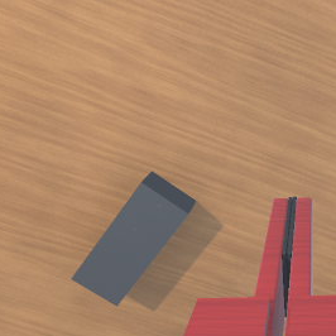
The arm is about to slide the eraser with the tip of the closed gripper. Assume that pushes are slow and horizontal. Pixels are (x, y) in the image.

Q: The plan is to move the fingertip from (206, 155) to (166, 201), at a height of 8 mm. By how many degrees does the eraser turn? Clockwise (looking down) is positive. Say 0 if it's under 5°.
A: 0
